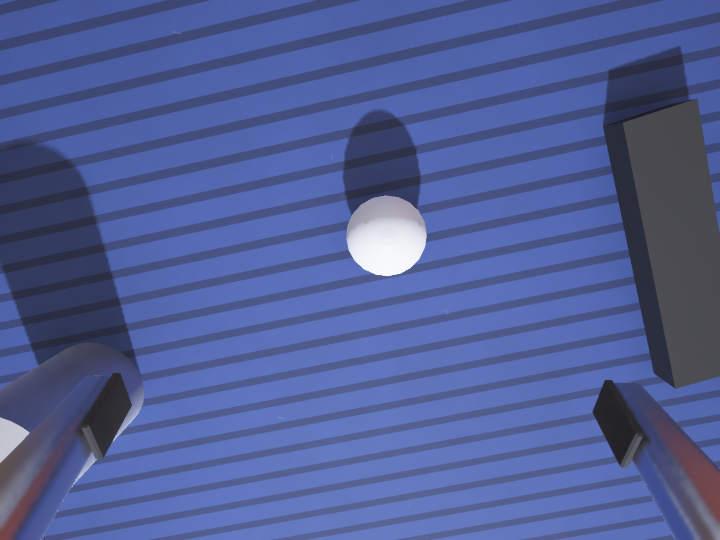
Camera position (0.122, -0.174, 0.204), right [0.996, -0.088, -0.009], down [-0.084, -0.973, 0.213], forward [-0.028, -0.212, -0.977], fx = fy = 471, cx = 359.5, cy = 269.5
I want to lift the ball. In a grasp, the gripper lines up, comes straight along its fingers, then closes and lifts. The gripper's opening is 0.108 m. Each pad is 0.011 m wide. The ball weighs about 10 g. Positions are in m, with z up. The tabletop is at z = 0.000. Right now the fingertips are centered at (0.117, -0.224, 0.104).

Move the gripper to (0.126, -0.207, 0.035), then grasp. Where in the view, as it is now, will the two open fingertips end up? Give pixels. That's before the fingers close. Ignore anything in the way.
(237, 255) and (533, 259)

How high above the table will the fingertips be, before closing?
0.035 m

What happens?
The fingers miss it, and close on air.
